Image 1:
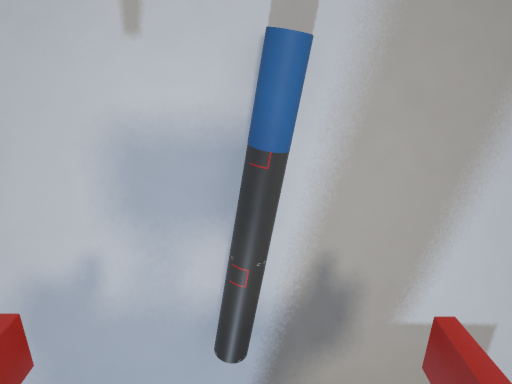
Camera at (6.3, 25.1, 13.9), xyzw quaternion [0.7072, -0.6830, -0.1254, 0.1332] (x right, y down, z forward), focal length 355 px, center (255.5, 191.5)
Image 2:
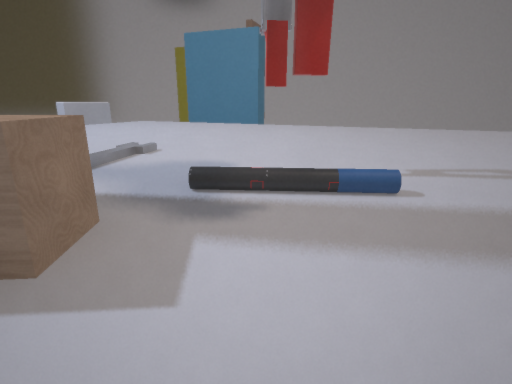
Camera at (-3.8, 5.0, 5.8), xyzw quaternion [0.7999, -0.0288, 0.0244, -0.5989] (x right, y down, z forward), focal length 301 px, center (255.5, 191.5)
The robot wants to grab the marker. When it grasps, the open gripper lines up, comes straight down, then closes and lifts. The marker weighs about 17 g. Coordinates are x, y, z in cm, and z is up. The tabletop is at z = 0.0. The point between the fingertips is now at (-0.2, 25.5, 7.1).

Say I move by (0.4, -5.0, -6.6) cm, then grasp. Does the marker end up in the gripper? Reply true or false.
false

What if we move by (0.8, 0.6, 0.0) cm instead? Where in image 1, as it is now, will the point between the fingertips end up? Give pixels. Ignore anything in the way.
(201, 313)
